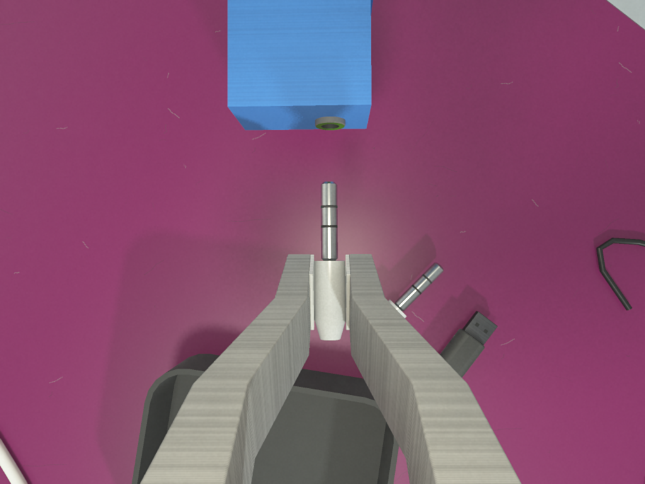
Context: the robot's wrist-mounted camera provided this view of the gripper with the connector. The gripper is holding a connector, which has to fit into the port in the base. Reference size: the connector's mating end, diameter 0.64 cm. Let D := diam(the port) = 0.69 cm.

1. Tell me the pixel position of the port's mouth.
[330, 126]
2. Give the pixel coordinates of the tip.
[328, 182]
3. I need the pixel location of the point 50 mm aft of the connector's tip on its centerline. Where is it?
[330, 313]
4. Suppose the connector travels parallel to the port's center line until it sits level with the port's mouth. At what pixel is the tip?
[328, 126]
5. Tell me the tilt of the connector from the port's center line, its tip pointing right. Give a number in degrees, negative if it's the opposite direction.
-0.3
